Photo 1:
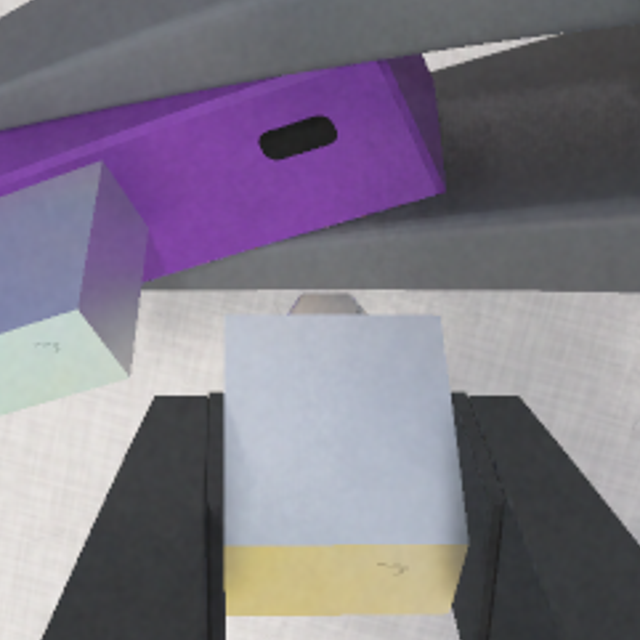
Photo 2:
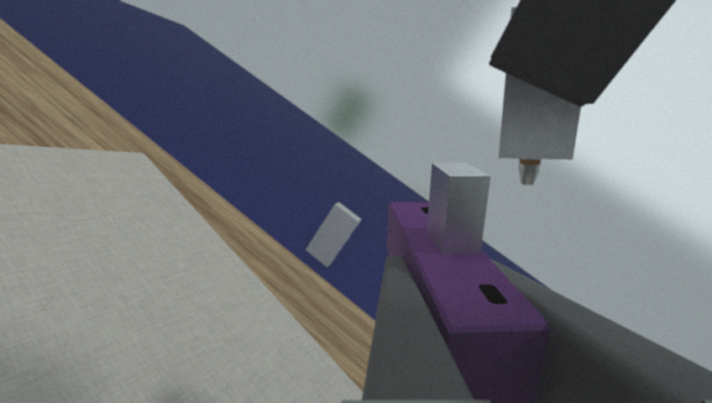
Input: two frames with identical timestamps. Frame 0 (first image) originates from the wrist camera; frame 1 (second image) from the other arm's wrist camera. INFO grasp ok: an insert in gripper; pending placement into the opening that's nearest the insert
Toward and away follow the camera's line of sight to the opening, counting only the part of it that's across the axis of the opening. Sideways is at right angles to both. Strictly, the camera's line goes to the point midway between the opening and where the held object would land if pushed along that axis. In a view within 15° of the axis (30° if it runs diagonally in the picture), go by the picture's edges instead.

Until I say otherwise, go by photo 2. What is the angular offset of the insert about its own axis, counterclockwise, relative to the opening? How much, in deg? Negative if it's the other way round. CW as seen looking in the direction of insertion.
-25

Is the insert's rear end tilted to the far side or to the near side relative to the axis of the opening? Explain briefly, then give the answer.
Tip at (526, 181)
10 mm back along its center line: (532, 129)
If it were straight, that would be at (535, 129)
The difference has a component of 0.2 px to the near side
At about 0.48 px/mm, that's 0.2 / 0.48 = 0.4 mm
Its rear end leans asin(0.4 / 10) = 2° that way, so its tip points to the far side
=> near side

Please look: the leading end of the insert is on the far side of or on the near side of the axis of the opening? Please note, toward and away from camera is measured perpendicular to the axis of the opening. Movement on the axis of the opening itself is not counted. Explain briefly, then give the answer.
Photo 2: tip at (526, 181), opening at (492, 293)
Photo 1: tip at (325, 301), opening at (297, 138)
Let g be the gap along the axis, d the offset away from photo 2's camera, and s the offset to the right in photo 2
s ≈ 3.2 mm
In photo 2 it looks 22.7 mm out along the axis: 0.87 g + 0.5 d - 0.01 s = 22.7
In photo 1 it looks 2.7 mm across the axis (right is positive): -1.0 d + 0.09 s = 2.7
Solving: g = 27.5 mm, d = -2.4 mm
=> near side
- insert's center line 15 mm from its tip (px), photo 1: (334, 434)
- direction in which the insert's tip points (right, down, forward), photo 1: [-0.01, -0.83, 0.56]
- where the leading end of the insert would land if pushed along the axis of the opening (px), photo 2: (506, 302)
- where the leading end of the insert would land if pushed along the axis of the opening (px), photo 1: (323, 116)

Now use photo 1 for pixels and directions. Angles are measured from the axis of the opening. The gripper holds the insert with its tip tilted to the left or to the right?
The tip is tilted to the left.

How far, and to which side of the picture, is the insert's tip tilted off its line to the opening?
3° to the left
